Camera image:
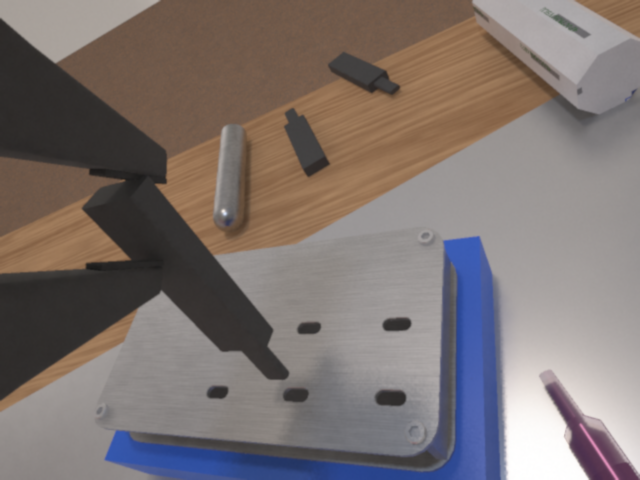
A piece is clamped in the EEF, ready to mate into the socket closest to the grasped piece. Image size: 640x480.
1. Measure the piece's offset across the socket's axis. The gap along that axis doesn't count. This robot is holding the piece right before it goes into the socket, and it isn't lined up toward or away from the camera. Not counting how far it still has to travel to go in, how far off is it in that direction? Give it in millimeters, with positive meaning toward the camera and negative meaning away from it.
-1.7 mm
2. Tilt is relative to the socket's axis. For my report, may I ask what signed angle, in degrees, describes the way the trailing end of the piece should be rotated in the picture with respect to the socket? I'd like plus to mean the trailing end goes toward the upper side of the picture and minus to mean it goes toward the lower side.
-8°
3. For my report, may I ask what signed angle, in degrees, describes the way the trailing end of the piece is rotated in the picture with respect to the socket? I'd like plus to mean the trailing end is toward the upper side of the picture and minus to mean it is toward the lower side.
+8°
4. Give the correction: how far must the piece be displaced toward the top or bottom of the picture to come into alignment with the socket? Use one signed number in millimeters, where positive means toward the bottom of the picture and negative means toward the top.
+1.6 mm
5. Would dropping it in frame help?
Yes
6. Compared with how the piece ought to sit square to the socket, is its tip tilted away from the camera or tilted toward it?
Toward it
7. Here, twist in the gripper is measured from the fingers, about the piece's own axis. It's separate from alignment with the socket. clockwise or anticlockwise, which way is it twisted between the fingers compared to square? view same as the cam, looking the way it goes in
anticlockwise
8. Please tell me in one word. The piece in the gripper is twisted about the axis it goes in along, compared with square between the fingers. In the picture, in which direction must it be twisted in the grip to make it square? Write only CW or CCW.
CW
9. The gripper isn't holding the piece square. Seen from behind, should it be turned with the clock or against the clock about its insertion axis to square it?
It should be turned with the clock.
